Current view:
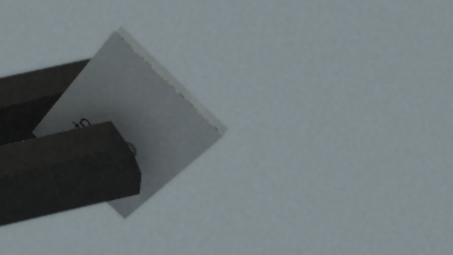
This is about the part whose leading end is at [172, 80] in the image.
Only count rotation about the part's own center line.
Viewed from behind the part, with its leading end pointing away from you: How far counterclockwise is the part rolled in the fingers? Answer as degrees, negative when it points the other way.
28

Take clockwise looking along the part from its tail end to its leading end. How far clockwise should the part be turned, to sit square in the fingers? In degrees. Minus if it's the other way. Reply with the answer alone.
28

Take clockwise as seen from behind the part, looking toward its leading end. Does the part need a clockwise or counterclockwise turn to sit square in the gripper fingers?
clockwise
